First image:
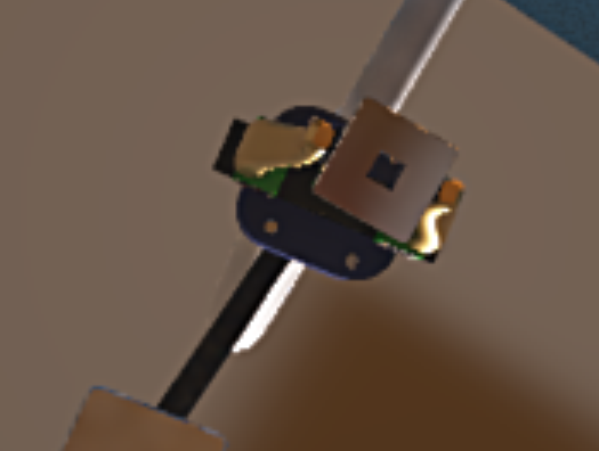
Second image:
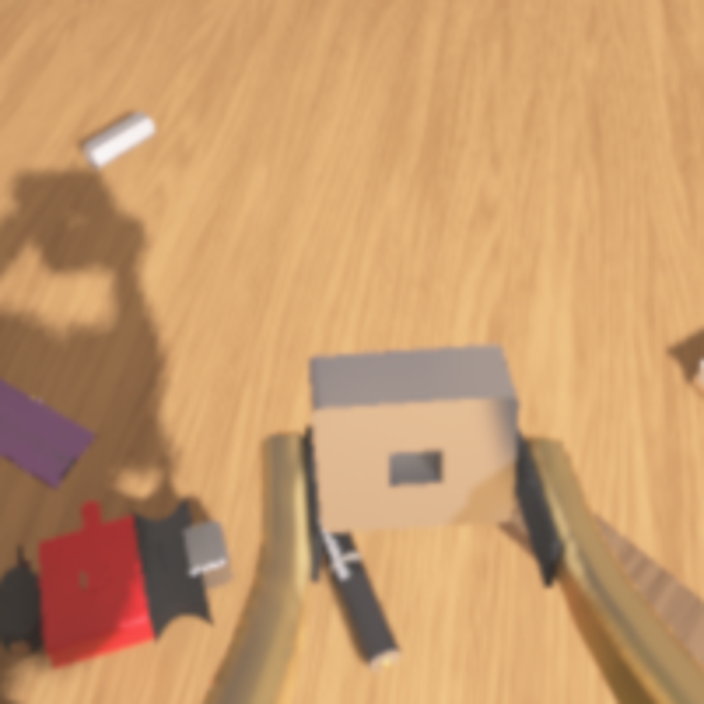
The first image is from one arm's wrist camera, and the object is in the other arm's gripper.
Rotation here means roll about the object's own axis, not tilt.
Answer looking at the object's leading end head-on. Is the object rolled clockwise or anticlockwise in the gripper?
Clockwise

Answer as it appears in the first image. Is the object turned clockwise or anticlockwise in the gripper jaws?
Clockwise

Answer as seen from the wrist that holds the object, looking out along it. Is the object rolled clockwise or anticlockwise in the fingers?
Anticlockwise

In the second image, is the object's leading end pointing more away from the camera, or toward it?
Away

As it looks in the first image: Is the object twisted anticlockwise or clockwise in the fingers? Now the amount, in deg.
Clockwise, 6°
